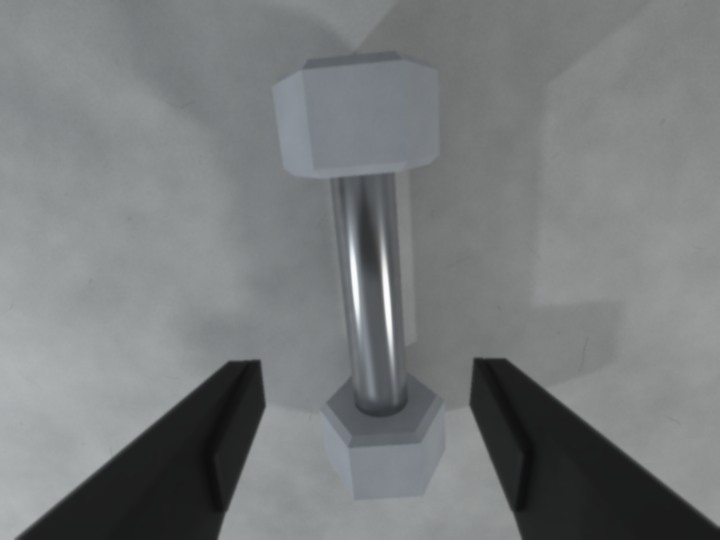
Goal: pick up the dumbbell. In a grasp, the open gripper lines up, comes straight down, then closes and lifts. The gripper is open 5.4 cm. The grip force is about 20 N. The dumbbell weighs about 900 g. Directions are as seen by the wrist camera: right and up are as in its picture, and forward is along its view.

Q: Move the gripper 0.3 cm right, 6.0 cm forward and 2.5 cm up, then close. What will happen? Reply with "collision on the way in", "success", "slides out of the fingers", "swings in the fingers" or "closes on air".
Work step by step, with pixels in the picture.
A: Open fingertips: (307, 281) and (436, 280)
Their height above the table: 1.9 cm
Way in: clear.
The fingers overlap it by 1.8 cm from their tips.
Width at the pads: 2.4 cm
Once gripped, the pads press on it head-on.
Weight: about 900 g
Center of mass: (372, 296), 0.4 cm horizontally from the middle of where it's gripped
The pads can hold that.
Answer: success
